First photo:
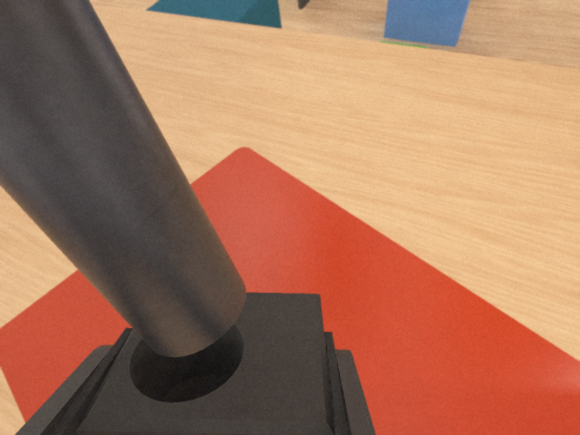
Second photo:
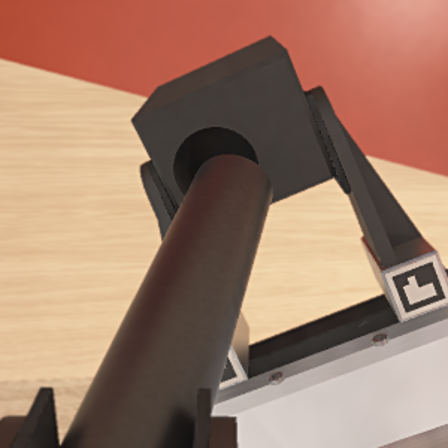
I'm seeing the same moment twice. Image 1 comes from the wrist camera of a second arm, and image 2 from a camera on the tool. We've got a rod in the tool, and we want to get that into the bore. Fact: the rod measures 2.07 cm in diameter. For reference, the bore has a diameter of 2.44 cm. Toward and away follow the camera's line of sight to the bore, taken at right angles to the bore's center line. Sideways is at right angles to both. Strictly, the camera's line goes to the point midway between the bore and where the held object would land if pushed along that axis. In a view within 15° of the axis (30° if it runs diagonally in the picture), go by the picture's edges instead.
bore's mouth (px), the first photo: (188, 351)
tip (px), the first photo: (196, 307)
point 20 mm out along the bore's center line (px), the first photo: (176, 278)
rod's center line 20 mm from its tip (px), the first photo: (141, 230)
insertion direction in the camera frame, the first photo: [-0.02, 0.89, 0.45]
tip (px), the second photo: (233, 189)
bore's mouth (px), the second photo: (216, 169)
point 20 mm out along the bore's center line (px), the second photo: (214, 191)
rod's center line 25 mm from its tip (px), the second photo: (209, 249)
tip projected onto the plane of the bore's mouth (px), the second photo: (232, 172)
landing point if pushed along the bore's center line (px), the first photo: (203, 362)
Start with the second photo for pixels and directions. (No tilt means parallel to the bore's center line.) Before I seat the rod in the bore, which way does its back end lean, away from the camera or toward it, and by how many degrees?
Away from the camera, by 16 degrees.
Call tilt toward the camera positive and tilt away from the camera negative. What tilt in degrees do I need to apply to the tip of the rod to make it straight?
-16°
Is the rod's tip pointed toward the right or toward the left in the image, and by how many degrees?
Toward the right, 12°
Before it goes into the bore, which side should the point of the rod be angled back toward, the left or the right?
It should be angled back toward the left.
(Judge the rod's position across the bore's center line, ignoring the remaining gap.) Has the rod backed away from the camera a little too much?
Yes
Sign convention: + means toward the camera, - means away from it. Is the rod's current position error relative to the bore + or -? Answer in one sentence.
The error is -.
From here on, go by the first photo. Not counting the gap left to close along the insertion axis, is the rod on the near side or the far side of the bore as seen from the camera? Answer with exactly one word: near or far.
near
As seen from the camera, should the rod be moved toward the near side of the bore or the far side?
far
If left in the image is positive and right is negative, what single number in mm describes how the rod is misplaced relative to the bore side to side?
-2.7 mm
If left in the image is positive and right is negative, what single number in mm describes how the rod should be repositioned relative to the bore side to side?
+2.7 mm
